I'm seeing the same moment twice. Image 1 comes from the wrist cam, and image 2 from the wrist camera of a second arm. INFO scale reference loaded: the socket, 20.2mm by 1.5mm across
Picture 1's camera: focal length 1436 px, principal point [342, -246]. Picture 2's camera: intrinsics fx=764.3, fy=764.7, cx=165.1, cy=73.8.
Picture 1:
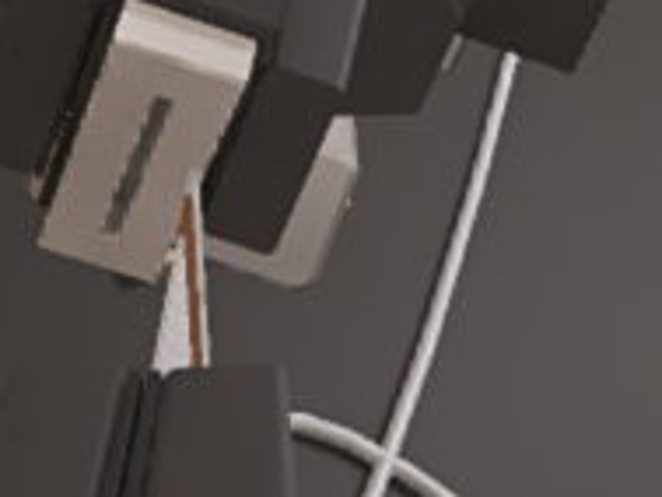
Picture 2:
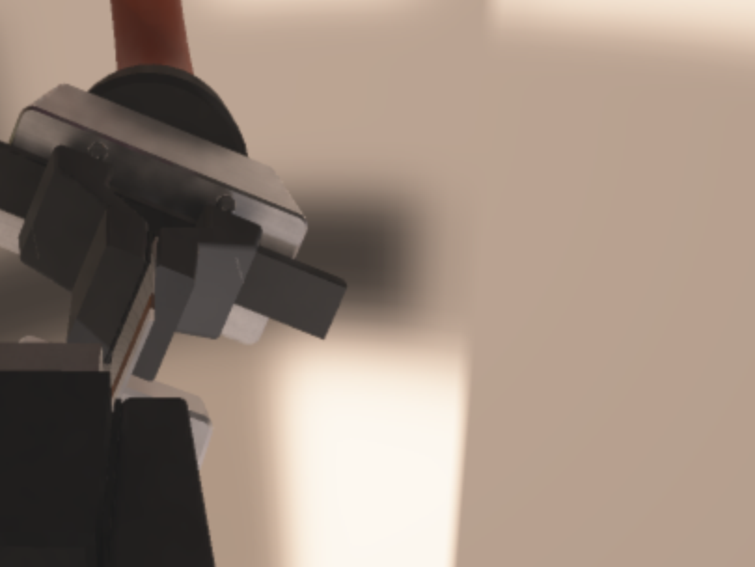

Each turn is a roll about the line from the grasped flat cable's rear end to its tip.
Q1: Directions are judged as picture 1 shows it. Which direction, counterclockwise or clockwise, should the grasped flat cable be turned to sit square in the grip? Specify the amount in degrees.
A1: 0 deg
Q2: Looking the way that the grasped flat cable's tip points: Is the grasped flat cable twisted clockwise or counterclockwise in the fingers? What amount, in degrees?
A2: 0 deg
